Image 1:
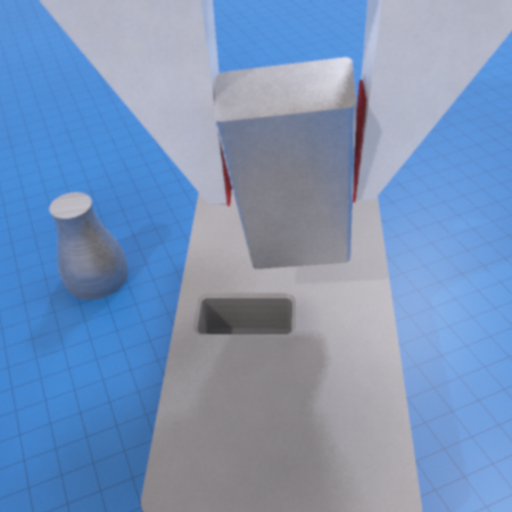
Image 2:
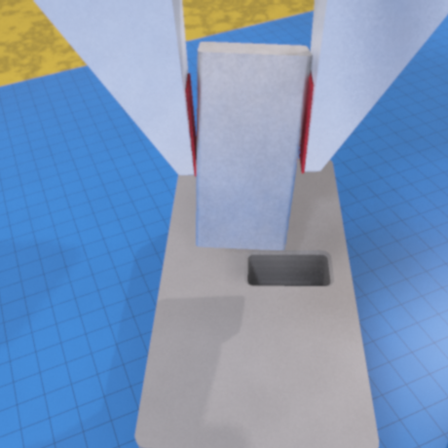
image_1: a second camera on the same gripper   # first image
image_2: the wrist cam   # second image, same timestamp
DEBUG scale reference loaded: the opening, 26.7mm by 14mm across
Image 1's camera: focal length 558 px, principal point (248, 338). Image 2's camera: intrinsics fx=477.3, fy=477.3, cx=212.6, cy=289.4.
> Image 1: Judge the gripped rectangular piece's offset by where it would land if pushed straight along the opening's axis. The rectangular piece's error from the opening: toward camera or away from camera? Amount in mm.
Away from camera, 5 mm.
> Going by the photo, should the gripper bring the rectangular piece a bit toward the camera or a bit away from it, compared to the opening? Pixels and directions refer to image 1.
A bit toward the camera, 5 mm.
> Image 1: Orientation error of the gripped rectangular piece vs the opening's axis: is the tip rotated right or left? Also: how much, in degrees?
5° right
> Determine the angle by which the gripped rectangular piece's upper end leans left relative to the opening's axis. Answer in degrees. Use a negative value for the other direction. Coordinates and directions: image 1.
5
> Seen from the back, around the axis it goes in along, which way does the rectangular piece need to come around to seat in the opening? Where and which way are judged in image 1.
Clockwise
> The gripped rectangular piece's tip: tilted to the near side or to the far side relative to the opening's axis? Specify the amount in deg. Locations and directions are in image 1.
14° to the far side
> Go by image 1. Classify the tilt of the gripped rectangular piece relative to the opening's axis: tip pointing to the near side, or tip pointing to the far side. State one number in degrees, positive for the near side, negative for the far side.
-14
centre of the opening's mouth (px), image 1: (245, 313)
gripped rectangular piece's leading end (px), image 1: (300, 245)
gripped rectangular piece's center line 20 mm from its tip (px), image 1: (294, 195)
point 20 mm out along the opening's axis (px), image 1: (240, 261)
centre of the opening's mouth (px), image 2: (288, 267)
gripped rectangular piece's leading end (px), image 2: (240, 237)
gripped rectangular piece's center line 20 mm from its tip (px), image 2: (245, 172)
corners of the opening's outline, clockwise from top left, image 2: (247, 252), (327, 252), (331, 284), (247, 283)
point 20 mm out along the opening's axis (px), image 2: (292, 222)
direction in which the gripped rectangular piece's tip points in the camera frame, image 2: [-0.03, 0.80, 0.60]
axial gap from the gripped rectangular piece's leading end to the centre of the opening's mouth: 20 mm
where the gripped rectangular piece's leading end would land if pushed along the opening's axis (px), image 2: (241, 281)
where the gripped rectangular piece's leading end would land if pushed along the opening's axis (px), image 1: (299, 298)
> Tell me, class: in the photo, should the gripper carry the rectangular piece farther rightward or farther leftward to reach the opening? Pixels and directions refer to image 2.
It should carry it farther rightward.
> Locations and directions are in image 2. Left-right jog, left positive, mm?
-15 mm
